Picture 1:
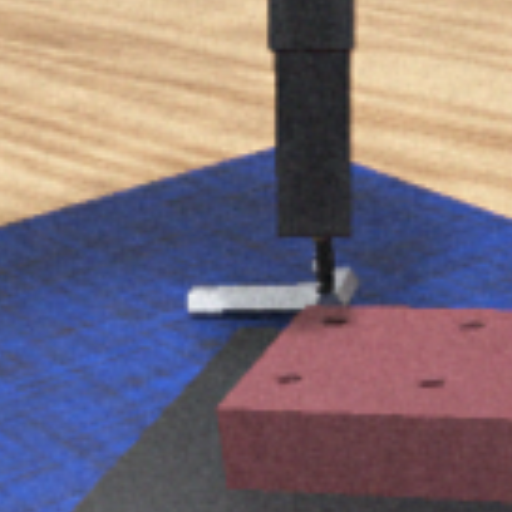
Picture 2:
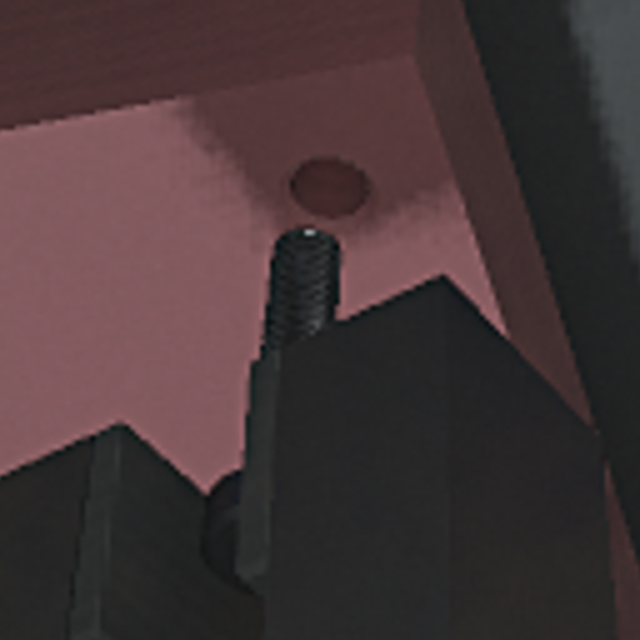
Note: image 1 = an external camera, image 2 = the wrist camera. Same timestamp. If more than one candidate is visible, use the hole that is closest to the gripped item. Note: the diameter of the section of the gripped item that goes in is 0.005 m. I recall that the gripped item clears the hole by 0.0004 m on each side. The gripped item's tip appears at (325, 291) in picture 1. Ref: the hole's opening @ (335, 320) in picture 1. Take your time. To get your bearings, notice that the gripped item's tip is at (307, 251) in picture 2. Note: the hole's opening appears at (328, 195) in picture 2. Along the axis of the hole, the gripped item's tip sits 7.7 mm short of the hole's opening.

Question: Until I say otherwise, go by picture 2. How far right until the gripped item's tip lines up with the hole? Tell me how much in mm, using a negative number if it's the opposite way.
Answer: 0.9

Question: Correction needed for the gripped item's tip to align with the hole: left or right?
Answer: right

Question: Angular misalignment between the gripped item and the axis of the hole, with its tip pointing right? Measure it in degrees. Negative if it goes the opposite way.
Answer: -2

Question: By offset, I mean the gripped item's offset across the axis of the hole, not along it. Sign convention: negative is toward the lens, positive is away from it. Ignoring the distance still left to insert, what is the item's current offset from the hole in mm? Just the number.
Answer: -1.3

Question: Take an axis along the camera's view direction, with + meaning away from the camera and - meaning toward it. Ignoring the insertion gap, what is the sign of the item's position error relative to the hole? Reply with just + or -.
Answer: -
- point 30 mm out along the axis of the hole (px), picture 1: (322, 202)
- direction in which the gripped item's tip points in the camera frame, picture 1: [0.03, 0.94, 0.34]
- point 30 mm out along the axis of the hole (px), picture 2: (282, 510)
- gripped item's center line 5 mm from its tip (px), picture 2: (302, 303)
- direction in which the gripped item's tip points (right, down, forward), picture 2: [0.07, -0.66, 0.75]
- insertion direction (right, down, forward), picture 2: [0.10, -0.61, 0.78]
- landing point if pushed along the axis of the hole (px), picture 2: (318, 180)
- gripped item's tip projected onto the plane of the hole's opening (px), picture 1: (329, 321)
